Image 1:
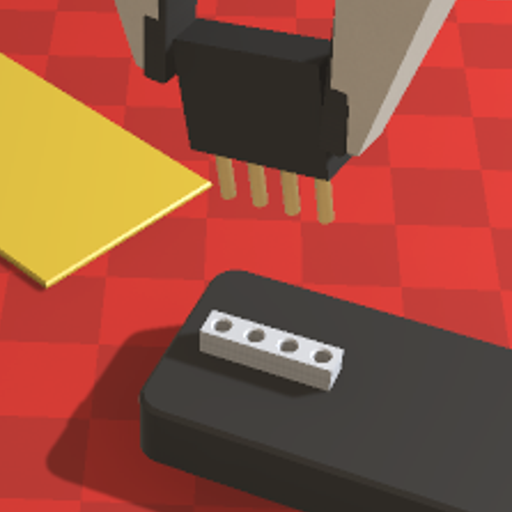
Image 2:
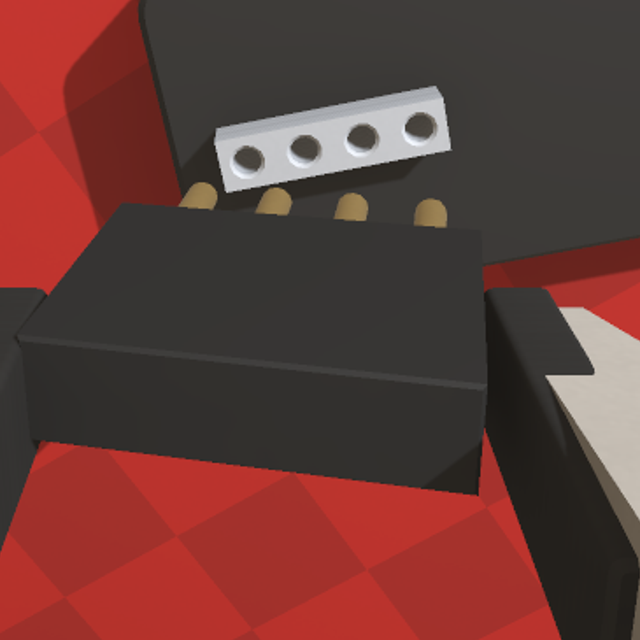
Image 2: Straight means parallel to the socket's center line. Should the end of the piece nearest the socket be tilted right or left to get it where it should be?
left
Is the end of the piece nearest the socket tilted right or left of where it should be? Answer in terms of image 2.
right
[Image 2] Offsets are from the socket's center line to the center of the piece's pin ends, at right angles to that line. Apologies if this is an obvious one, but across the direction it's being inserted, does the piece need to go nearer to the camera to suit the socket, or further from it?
further
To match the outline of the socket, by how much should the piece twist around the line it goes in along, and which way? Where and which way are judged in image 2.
Anticlockwise, 11.5°.
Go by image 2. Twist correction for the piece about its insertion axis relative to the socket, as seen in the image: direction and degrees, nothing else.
counterclockwise 11.5°
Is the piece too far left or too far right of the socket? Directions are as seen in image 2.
left
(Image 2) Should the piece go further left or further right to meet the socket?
right
